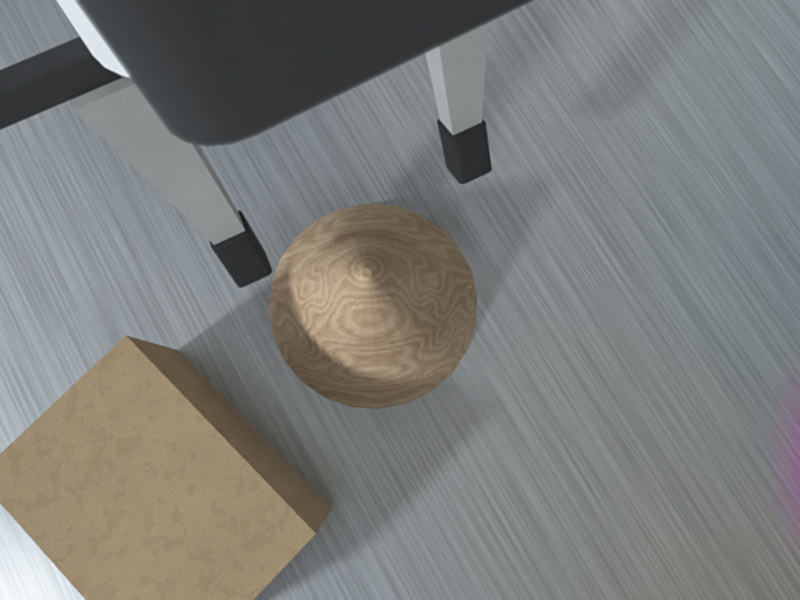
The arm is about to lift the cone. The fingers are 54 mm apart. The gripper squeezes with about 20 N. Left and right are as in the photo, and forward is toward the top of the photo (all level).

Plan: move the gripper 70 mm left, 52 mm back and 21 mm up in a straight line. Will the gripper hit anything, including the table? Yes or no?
No
